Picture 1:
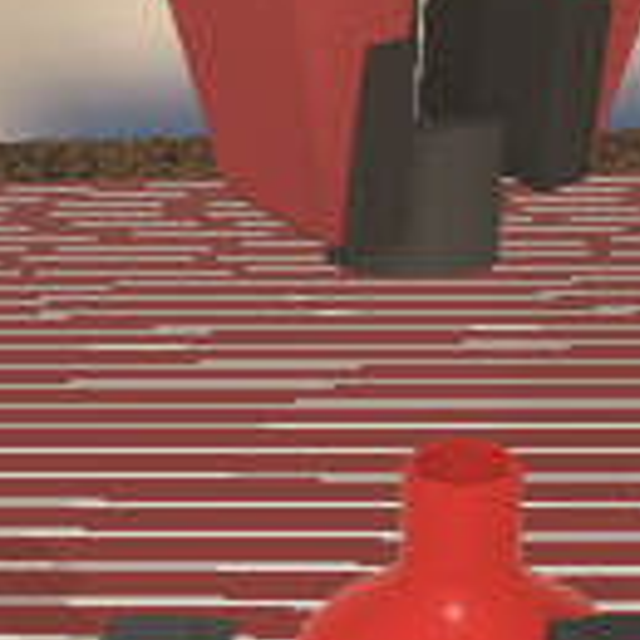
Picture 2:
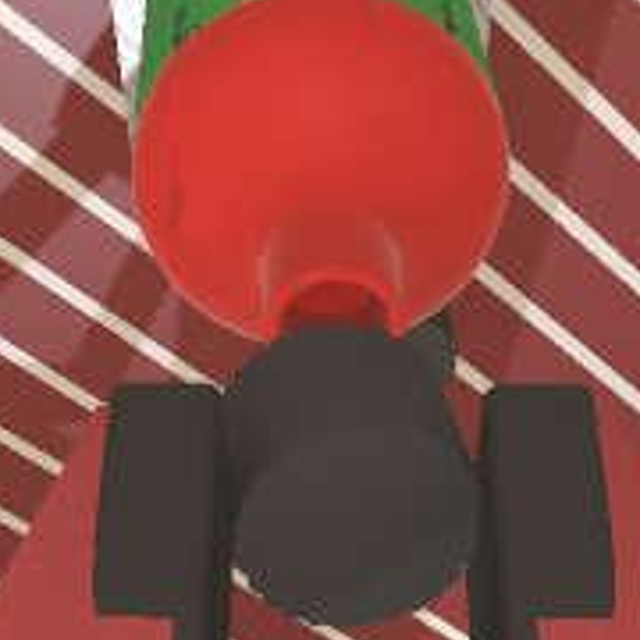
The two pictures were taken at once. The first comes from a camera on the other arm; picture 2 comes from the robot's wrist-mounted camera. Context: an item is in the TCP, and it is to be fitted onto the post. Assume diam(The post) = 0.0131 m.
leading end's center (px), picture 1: [412, 260]
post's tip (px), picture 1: [462, 463]
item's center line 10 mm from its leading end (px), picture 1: [413, 163]
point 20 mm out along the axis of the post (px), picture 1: [464, 287]
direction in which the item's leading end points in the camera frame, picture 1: [0.01, 0.95, 0.31]
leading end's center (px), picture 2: [331, 424]
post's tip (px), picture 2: [335, 330]
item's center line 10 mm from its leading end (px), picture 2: [352, 499]
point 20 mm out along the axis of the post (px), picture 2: [348, 471]
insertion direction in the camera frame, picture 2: [-0.06, -0.69, 0.72]
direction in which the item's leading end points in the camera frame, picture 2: [-0.16, -0.62, 0.77]
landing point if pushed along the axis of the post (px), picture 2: [319, 271]
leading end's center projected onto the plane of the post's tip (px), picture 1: [412, 449]
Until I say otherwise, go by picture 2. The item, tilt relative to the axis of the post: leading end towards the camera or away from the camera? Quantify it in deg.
away, 4.4 degrees
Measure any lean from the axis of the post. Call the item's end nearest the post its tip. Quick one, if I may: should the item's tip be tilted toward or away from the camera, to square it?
Toward
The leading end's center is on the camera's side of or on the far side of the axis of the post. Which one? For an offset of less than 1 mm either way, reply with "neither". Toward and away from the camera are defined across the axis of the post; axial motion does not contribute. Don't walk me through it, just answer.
camera's side
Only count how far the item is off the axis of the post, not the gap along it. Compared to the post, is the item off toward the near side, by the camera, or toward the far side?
Toward the near side, 6.4 mm.
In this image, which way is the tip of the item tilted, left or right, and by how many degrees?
Left, 5.9 degrees
